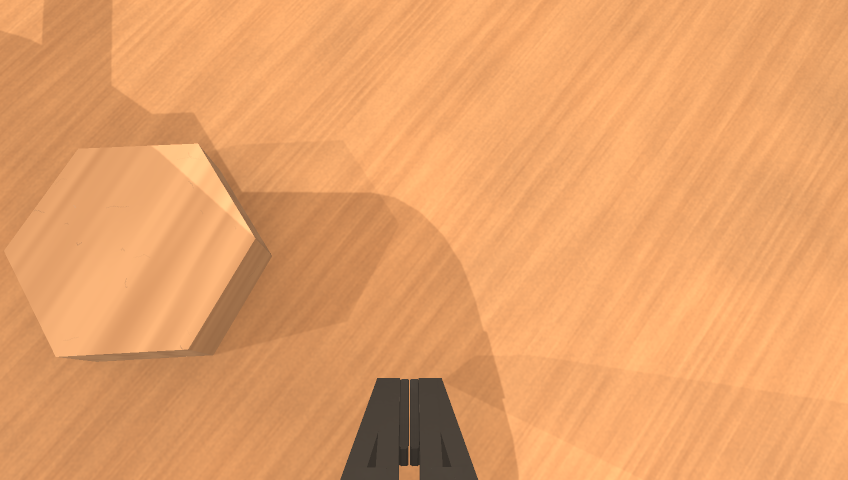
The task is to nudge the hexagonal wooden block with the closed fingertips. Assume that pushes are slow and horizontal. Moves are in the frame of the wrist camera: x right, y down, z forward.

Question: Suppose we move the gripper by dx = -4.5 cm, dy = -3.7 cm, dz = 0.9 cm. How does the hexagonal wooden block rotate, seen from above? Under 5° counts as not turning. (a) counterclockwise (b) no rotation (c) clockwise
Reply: a

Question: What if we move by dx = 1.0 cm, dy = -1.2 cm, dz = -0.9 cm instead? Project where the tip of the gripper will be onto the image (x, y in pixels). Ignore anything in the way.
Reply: [463, 330]

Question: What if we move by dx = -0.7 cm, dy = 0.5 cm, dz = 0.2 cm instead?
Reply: [371, 410]

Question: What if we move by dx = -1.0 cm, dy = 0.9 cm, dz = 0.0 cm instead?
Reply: [355, 435]
